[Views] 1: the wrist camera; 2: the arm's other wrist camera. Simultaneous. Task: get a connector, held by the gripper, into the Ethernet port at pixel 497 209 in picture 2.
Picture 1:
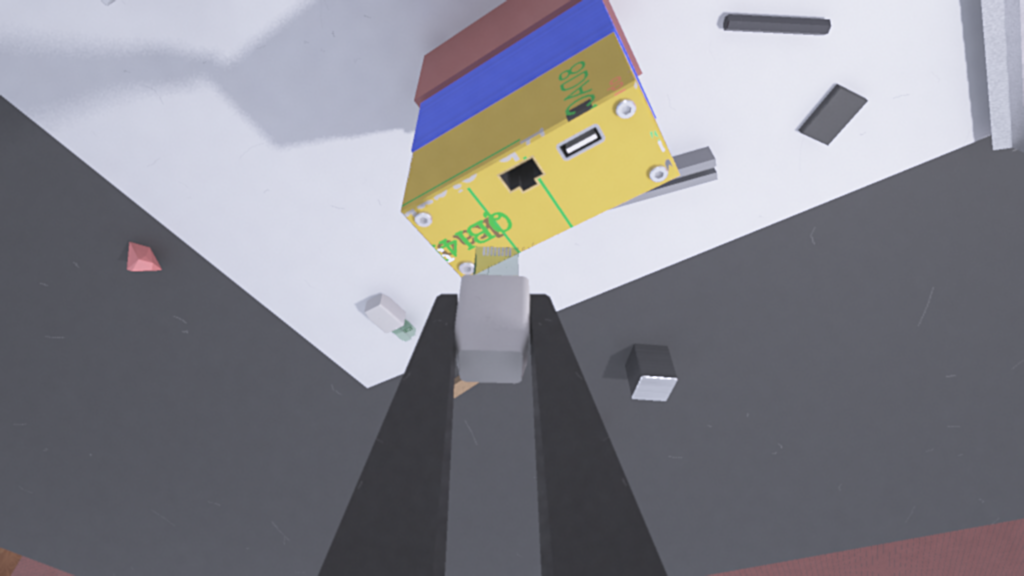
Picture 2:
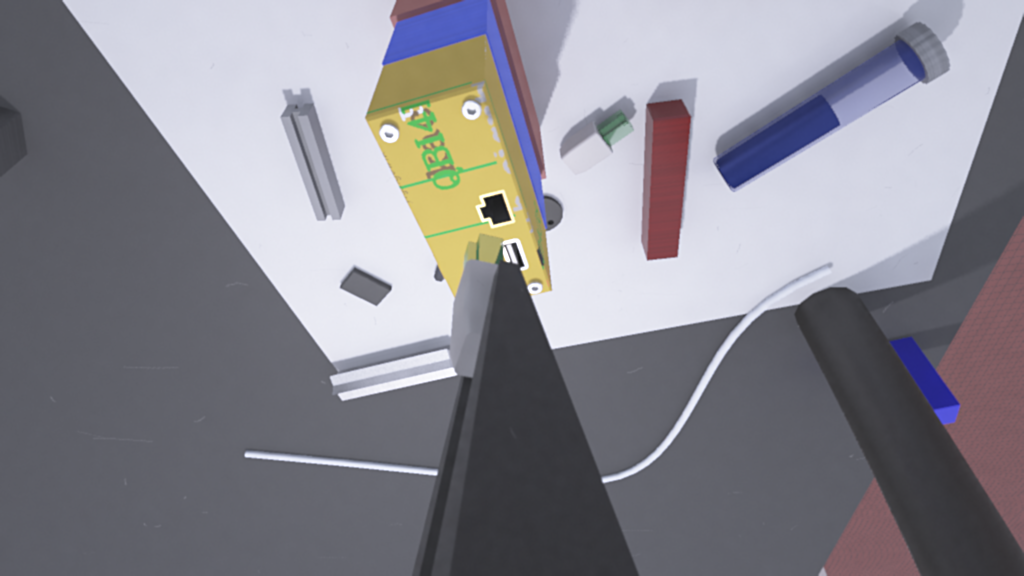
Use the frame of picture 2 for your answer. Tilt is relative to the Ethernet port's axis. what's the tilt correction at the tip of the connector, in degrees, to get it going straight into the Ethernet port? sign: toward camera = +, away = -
+2°

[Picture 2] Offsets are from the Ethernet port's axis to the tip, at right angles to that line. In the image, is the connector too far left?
Yes

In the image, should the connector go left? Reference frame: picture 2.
No

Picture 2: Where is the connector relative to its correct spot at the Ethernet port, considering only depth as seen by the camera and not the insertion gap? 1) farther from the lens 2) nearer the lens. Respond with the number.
2

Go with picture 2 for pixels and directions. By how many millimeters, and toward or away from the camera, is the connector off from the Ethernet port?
8.7 mm toward the camera.

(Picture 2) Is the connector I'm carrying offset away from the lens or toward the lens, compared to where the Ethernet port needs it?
It's offset toward the lens.

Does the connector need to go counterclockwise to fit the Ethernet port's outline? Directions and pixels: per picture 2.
Yes

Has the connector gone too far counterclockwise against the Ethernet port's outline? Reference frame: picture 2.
No

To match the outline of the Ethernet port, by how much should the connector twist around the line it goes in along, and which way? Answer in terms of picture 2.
Anticlockwise, 33°.
